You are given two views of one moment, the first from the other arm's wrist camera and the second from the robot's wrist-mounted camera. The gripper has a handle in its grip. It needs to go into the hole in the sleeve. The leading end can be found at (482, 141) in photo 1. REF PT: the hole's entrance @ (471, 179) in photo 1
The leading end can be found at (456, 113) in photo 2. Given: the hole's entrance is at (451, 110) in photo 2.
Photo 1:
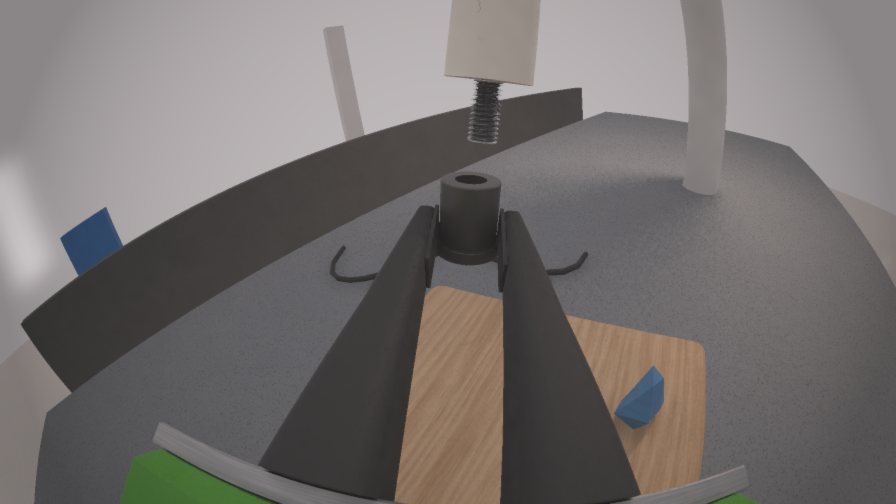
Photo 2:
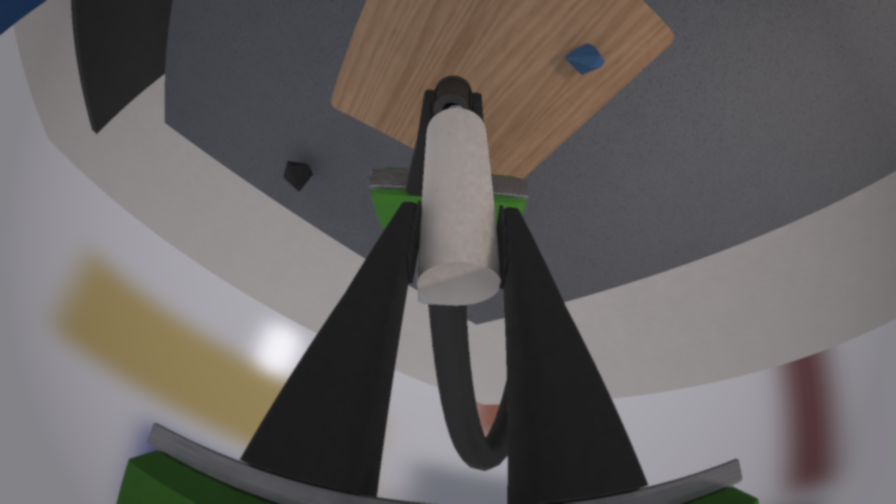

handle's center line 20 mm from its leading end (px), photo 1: (488, 81)
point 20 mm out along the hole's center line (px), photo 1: (474, 117)
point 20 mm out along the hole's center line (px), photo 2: (449, 128)
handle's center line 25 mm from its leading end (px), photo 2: (456, 138)
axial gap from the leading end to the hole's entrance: 11.8 mm
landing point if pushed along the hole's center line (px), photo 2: (456, 103)
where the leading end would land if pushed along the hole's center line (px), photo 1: (479, 175)

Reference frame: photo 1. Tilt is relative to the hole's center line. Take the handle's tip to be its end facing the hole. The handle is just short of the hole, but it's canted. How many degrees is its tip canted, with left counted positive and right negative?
+3°

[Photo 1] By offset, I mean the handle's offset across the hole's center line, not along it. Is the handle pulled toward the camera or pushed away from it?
pushed

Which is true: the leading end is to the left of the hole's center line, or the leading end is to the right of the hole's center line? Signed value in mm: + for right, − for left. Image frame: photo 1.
2.8

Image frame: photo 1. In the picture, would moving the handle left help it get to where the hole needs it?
Yes

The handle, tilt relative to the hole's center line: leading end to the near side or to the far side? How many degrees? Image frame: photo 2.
0°
